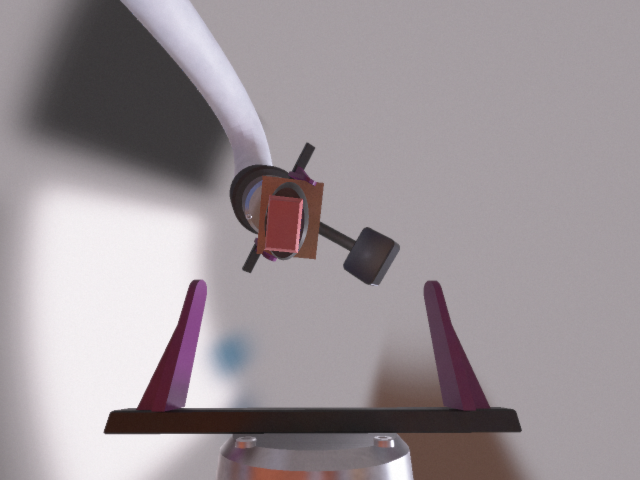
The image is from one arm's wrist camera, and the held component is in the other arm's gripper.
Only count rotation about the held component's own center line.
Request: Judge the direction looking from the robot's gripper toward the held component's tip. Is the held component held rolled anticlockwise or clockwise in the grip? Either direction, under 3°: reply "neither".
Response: clockwise
